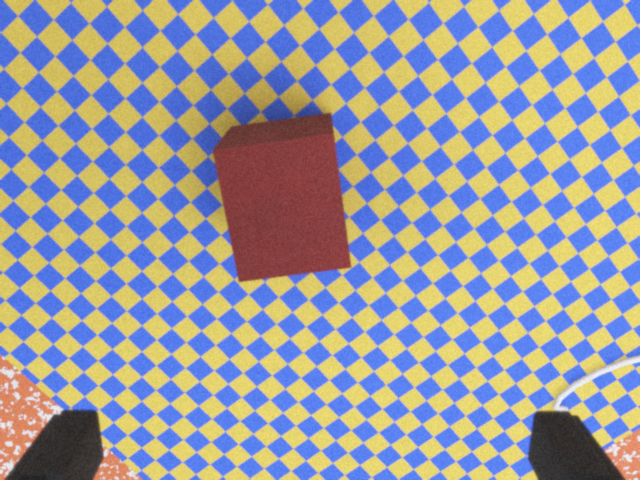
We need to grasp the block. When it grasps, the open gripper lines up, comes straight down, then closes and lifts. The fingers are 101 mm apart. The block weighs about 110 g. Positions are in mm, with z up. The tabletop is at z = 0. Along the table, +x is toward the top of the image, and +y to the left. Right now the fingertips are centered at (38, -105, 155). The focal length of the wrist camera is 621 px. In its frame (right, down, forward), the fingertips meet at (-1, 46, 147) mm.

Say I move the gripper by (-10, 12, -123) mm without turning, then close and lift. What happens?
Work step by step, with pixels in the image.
Open fingertips: (170, 271) and (406, 272)
Their height above the table: 32 mm
Way in: clear.
The fingers overlap it by 19 mm from their tips.
They meet a corner or a slope.
That's too steep for friction to hold.
Answer: It slips out as the fingers close.
